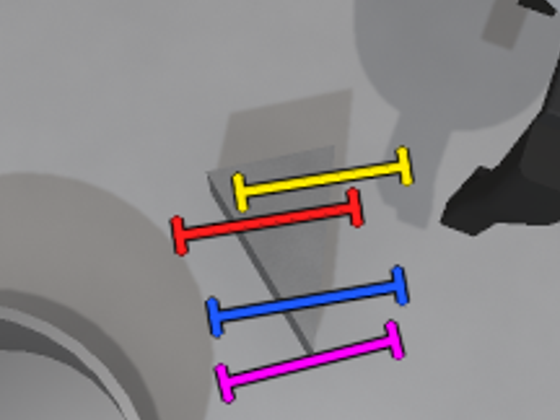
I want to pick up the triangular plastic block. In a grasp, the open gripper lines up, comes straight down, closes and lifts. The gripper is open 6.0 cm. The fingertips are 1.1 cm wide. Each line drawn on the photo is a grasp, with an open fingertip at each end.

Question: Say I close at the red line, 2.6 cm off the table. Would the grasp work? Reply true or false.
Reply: true
